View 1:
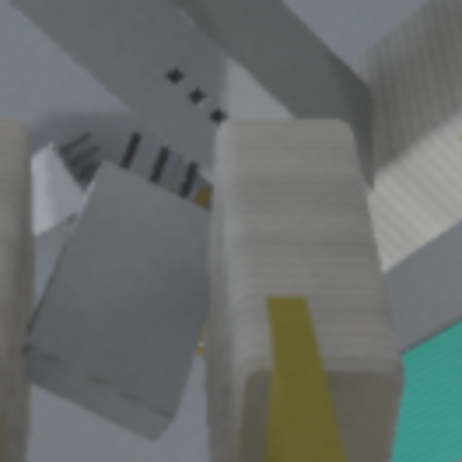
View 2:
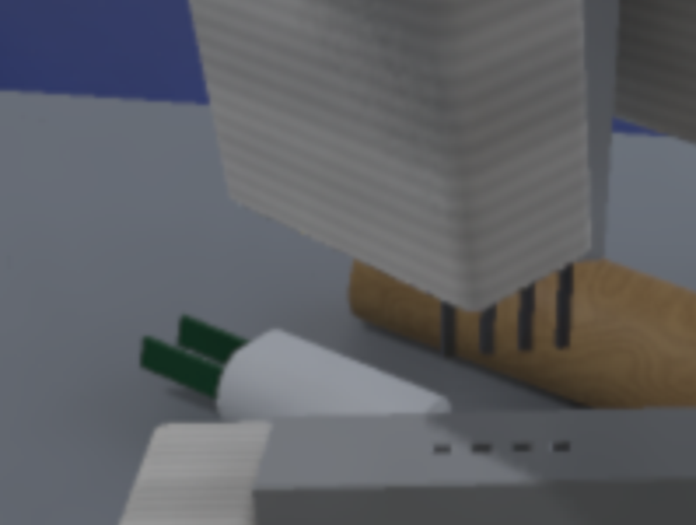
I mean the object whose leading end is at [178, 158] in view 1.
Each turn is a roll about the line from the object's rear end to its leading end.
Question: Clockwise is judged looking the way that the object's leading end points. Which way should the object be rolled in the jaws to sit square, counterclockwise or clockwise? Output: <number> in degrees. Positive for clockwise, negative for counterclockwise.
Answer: -22.2
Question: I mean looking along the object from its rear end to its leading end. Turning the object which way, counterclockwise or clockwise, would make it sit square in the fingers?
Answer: counterclockwise
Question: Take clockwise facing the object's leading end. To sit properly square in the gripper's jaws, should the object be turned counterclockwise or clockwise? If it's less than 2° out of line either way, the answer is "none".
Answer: clockwise
